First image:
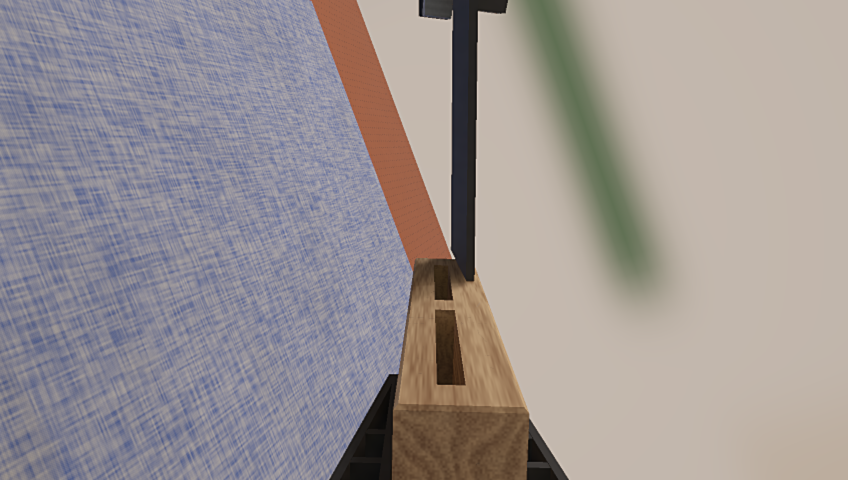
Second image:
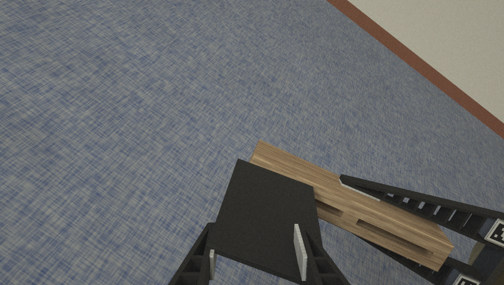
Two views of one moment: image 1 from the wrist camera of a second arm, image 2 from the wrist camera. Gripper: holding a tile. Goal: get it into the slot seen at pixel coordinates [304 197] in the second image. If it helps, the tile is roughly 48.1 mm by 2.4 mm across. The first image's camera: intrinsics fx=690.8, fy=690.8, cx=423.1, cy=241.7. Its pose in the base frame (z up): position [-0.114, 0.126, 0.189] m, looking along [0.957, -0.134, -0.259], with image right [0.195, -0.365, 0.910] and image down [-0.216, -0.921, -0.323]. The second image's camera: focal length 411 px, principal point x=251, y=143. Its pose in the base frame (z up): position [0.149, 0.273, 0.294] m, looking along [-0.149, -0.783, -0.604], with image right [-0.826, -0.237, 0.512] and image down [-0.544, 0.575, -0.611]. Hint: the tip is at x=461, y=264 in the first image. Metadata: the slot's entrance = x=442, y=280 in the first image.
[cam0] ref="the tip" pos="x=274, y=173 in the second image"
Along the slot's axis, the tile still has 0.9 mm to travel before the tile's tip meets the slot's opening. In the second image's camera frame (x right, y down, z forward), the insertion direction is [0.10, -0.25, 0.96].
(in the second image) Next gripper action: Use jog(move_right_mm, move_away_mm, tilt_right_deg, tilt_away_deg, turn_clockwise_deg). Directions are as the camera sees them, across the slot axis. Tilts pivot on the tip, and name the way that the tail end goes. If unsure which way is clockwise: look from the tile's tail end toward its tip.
jog(18.3, 14.9, -1, -2, 3)
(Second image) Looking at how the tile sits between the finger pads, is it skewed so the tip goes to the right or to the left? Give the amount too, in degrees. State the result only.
5 degrees right
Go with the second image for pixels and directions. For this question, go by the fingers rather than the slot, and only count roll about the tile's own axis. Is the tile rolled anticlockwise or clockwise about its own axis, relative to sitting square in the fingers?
clockwise
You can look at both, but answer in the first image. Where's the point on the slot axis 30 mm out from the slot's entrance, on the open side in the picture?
x=445, y=171
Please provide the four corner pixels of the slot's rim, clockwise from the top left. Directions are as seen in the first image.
x=433, y=265, x=448, y=265, x=453, y=300, x=434, y=300
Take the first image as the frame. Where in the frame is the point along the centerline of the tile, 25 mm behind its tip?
x=462, y=183
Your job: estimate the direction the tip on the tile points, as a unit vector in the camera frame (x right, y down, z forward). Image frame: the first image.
[0.00, 0.99, 0.17]
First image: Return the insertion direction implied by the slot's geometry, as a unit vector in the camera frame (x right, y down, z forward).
[-0.02, 0.99, 0.14]
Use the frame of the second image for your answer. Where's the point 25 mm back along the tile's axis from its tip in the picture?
x=273, y=190
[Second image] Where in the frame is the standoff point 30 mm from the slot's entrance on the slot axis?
x=306, y=218
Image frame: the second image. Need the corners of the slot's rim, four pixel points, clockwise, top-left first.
x=268, y=177, x=343, y=211, x=340, y=217, x=265, y=183
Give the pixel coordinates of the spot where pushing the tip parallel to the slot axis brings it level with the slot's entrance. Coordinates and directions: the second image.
x=274, y=173
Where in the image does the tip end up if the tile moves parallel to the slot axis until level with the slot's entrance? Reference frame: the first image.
x=461, y=267
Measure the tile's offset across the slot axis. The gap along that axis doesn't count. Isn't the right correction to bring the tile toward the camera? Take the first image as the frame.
Yes
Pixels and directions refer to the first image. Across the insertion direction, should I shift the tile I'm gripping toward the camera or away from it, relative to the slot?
I should shift it toward the camera.
